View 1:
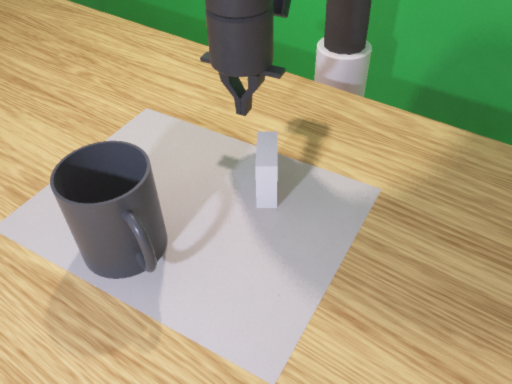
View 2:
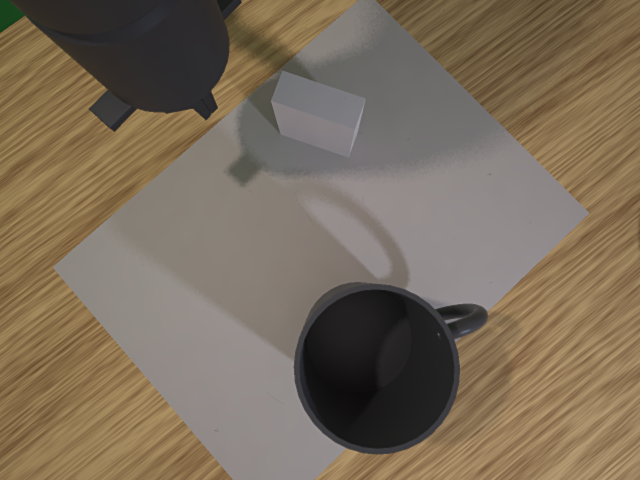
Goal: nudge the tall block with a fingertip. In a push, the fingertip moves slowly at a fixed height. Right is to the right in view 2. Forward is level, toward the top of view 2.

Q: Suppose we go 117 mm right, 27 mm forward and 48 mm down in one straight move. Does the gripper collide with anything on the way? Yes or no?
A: Yes
